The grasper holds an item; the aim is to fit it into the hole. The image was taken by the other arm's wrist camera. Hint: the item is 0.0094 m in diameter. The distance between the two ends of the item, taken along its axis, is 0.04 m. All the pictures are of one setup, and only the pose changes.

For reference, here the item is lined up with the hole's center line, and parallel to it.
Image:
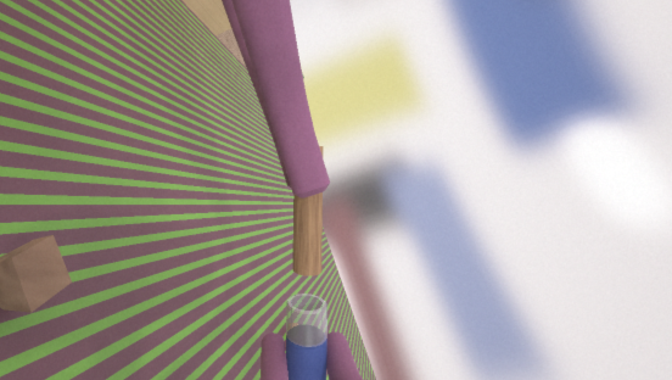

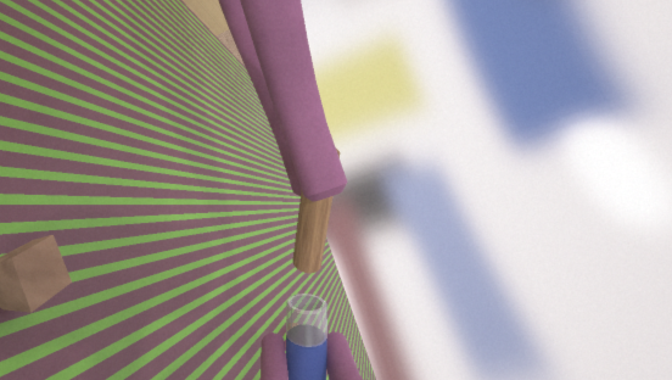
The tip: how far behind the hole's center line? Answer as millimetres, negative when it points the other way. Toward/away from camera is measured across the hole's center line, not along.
0.3
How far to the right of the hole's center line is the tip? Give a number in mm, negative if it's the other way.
-0.1
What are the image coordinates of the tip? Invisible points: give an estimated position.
(307, 261)

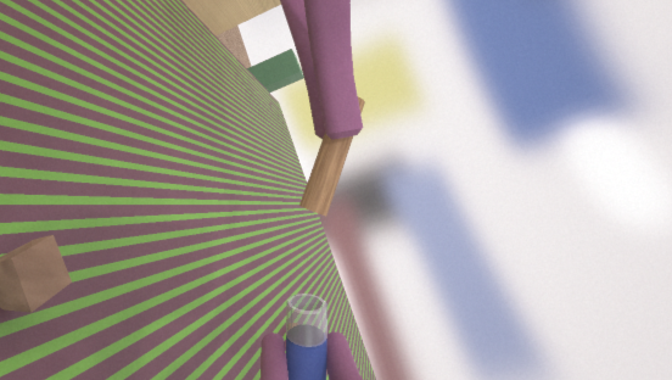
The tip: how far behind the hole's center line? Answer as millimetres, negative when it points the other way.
-0.2
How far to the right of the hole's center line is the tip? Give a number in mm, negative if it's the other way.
1.6
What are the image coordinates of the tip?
(312, 210)

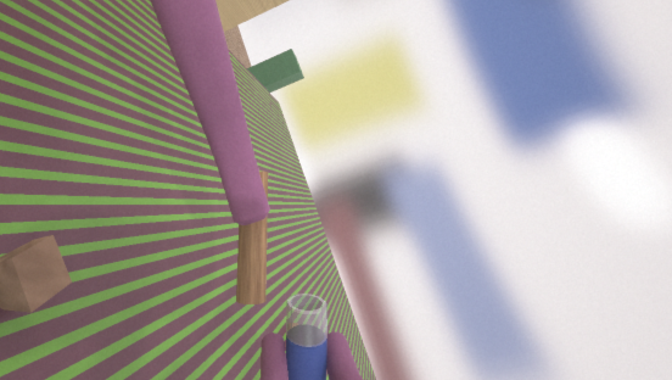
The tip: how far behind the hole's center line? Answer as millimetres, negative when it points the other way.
-2.8
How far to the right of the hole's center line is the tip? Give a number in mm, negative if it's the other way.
-17.7
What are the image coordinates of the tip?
(251, 300)

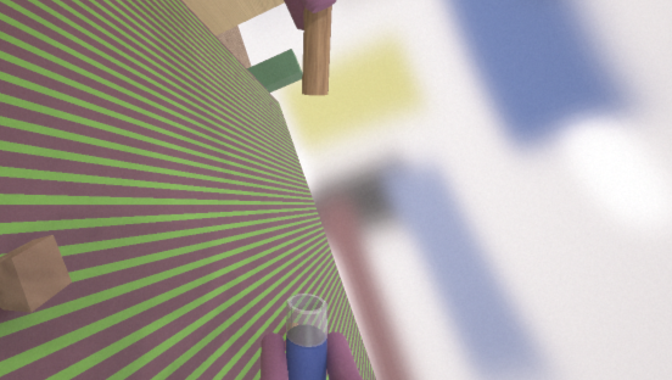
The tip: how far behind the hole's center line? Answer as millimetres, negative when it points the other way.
8.6
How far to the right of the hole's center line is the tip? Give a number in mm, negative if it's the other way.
1.9
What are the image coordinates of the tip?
(314, 93)

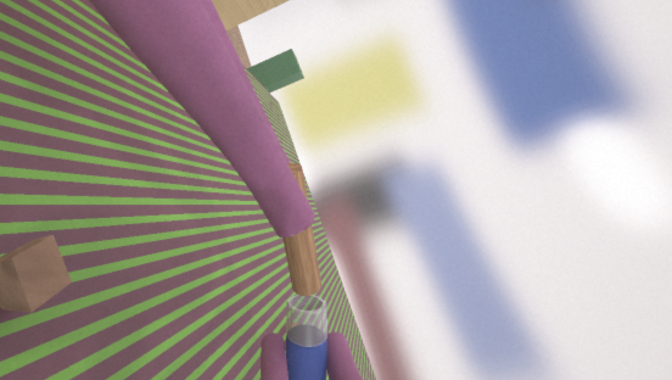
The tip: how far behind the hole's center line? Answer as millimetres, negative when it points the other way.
-1.4
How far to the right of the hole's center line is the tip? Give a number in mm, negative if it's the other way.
-0.1
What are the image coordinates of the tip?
(306, 284)

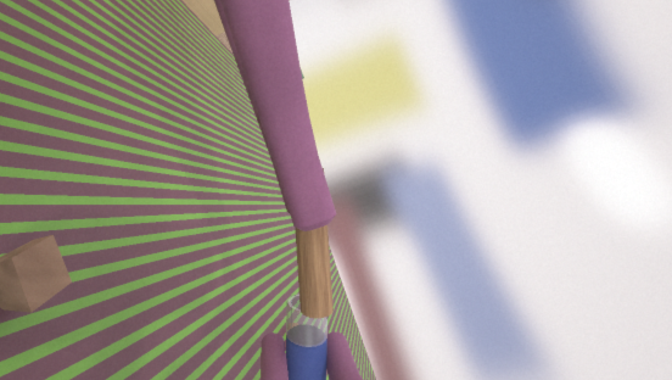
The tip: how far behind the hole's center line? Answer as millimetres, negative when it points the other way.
-11.6
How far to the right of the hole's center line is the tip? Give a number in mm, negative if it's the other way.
3.0
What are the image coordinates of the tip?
(316, 309)

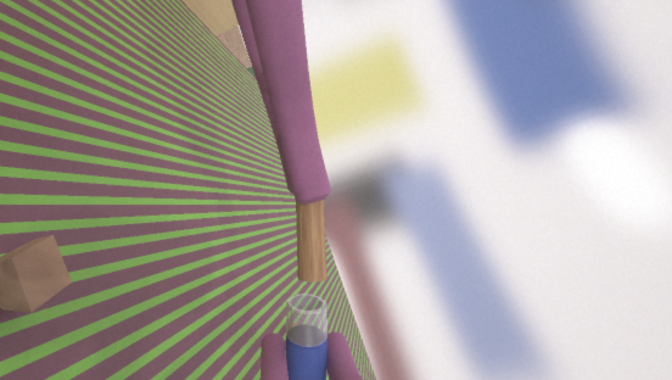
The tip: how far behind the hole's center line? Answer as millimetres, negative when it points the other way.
0.3
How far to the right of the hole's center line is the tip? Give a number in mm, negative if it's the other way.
1.7
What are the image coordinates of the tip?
(312, 278)
